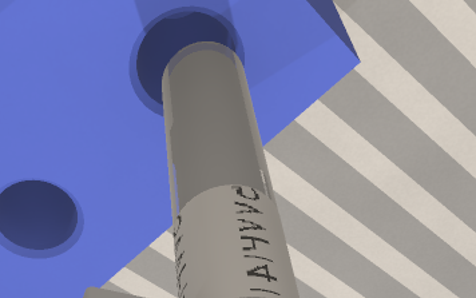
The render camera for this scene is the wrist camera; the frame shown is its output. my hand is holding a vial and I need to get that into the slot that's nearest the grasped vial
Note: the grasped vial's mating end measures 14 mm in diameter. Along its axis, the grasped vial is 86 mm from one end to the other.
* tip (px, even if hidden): [202, 80]
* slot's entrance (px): [186, 66]
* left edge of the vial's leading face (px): [166, 88]
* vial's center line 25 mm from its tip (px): [215, 160]
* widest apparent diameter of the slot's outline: 103 px
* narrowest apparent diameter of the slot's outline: 95 px
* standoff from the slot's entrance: 2.0 mm
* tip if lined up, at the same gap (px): [187, 72]
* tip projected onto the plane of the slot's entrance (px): [201, 75]

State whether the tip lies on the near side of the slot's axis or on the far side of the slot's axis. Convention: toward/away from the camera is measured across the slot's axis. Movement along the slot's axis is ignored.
far side

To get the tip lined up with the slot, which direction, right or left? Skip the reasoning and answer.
left

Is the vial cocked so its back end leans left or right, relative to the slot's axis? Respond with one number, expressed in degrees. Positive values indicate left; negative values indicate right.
0

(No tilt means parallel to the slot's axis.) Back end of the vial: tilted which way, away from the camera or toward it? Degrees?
Toward the camera, 2°
